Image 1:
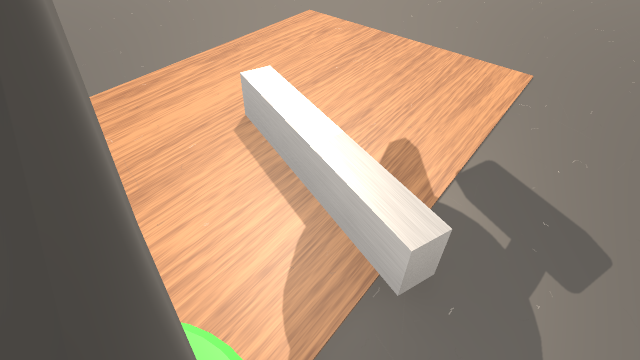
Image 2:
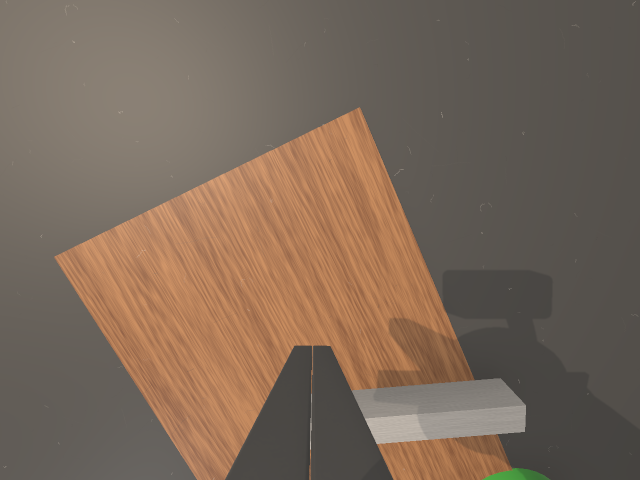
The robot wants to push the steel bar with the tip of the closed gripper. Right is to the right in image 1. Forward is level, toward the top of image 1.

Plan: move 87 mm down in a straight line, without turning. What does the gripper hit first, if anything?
Nothing
